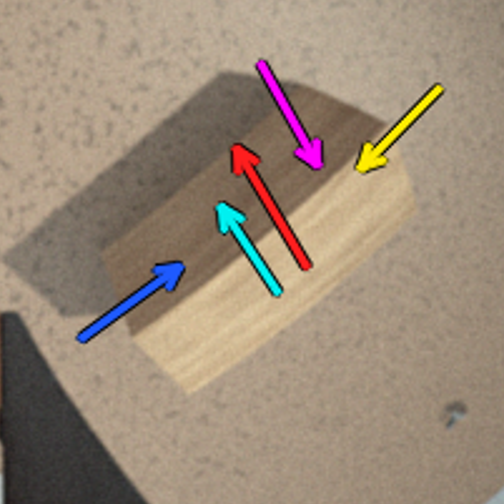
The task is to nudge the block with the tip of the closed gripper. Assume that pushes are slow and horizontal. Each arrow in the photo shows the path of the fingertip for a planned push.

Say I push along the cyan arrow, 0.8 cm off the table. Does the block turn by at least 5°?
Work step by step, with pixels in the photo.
The push goes from (277, 292) to (221, 207).
In the photo, it goes mostly up.
The center of mass is at (258, 234). Projected to the push's height, it's at (237, 211).
The push's line passes left of the center of mass.
Pushing up, left of the center of mass, turns it clockwise.
Answer: Yes
